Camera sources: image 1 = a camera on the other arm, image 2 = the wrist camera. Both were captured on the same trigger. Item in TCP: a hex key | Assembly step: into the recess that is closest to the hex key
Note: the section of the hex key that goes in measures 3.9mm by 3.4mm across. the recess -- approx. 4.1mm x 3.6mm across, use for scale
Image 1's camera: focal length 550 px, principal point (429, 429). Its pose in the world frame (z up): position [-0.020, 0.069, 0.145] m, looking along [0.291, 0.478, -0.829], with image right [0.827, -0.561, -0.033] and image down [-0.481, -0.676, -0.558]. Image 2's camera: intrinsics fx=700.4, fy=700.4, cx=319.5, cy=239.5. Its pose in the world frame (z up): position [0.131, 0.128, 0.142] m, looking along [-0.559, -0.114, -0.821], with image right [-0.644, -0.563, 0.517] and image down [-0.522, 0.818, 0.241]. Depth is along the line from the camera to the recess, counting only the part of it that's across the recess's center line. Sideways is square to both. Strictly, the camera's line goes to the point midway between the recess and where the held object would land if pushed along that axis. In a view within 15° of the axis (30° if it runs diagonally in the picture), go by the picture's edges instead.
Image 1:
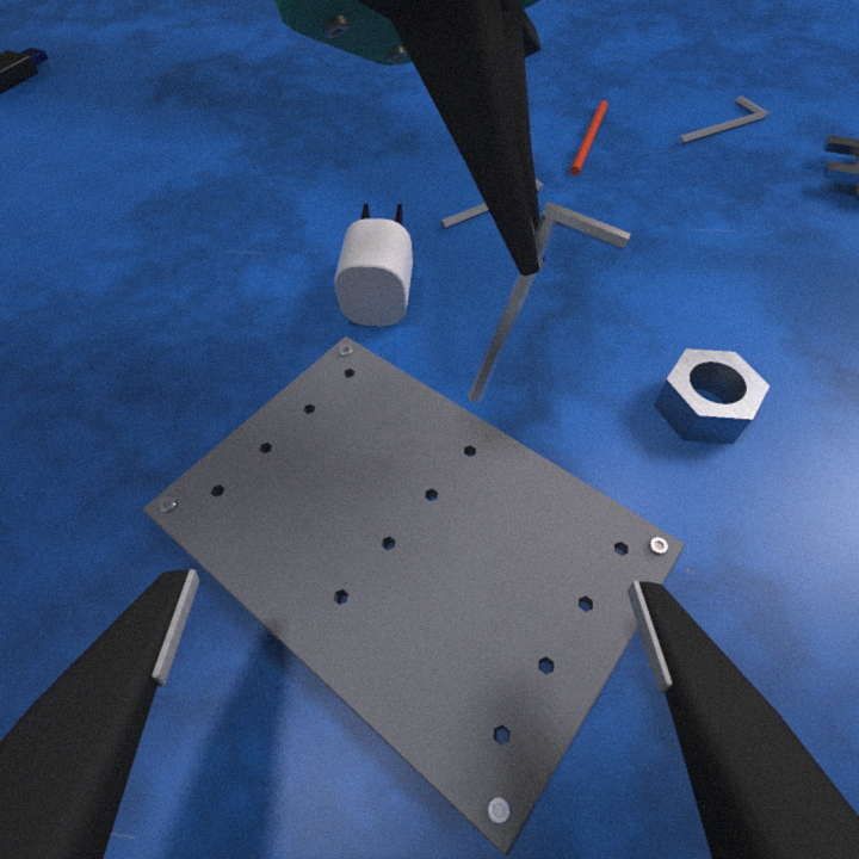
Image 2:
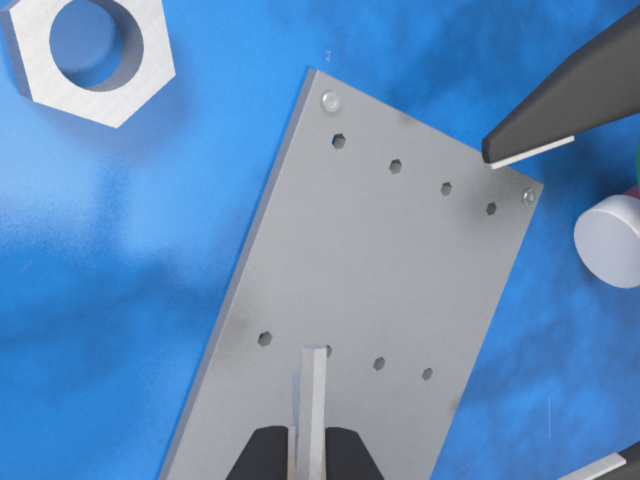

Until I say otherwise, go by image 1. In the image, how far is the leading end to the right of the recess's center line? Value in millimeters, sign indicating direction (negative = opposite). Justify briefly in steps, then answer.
Leading end at (474, 399), recess at (469, 451)
Gap along the axis ≈ 21.8 mm
Pushed straight in, it lands at (471, 443)
Its miss has a component of 1.5 px right
Scale that way ≈ 3.34 px/mm
Offset = 1.5 / 3.34 = 0.4 mm
=> 0.4
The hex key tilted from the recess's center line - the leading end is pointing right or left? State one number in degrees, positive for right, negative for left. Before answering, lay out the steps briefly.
Leading end at (474, 399)
50 mm back along its center line: (552, 212)
If it were straight, that would be at (483, 242)
The difference has a component of 73.1 px right
At about 4.85 px/mm, that's 73.1 / 4.85 = 15.1 mm
Its back end leans asin(15.1 / 50) = 18° that way, so its leading end points left
=> -18
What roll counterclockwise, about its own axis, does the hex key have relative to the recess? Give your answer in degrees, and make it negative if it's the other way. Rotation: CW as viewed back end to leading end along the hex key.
18
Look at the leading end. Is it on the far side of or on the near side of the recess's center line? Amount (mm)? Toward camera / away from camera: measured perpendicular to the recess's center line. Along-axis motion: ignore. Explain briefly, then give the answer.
Image 1: leading end at (474, 399), recess at (469, 451)
Image 2: leading end at (299, 379), recess at (265, 339)
Let g be the gap along the axis, d the offset away from image 1's camera, and s the offset to the right in image 1
s ≈ 0.5 mm
In image 1 it looks 14.0 mm out along the axis: 0.53 g + 0.85 d = 14.0
In image 2 it looks 10.9 mm out along the axis: 0.58 g - 0.47 d - 0.67 s = 10.9
Solving: g = 21.7 mm, d = 2.9 mm
=> 2.9 mm to the far side
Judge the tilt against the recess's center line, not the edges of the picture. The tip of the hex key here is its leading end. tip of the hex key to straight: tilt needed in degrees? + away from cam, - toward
+26°
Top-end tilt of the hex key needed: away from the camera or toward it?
The top end needs tilting 26° toward the camera.
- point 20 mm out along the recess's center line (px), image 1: (472, 411)
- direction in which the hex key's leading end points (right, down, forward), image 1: [-0.31, 0.80, 0.51]
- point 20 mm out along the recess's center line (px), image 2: (307, 372)
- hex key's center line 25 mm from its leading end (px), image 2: (303, 416)
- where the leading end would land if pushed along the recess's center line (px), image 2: (253, 341)
